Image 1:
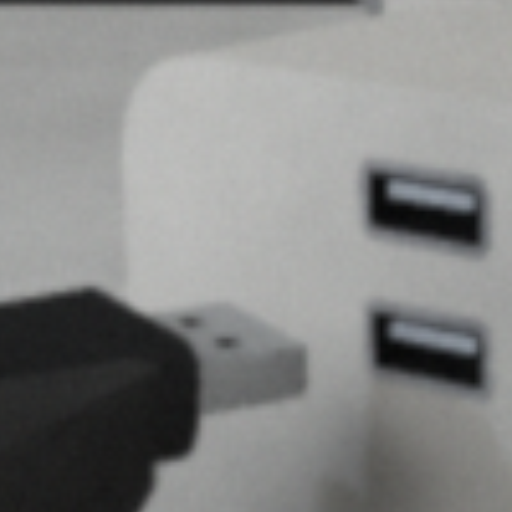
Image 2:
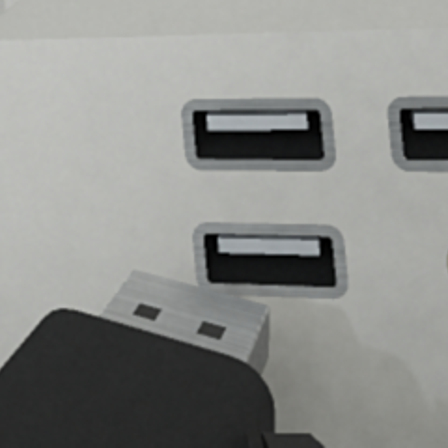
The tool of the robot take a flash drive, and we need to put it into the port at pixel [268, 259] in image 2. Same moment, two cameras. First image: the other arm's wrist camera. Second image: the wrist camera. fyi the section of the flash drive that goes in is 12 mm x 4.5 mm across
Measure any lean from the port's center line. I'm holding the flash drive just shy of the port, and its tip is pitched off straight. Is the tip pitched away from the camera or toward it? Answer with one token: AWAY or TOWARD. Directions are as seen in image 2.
TOWARD
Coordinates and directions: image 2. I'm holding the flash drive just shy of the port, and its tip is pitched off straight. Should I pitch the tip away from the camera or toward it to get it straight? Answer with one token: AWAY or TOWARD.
AWAY
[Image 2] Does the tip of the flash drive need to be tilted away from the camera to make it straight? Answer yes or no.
yes
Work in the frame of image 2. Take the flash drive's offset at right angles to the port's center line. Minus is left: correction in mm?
5.6 mm
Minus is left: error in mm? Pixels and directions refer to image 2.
-5.6 mm
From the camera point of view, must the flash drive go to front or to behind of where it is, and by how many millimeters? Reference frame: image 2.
To behind, 1.0 mm
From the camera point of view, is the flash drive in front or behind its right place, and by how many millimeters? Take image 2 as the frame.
In front, 1.0 mm
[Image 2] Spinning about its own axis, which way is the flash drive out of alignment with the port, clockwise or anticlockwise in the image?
It's out clockwise.
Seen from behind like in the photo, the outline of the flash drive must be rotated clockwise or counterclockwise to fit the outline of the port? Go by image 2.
counterclockwise
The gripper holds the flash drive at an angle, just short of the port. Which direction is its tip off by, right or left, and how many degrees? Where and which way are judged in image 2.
Right, 11 degrees
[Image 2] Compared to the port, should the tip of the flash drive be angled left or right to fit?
Left.
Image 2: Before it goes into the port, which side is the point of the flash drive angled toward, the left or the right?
It's angled toward the right.
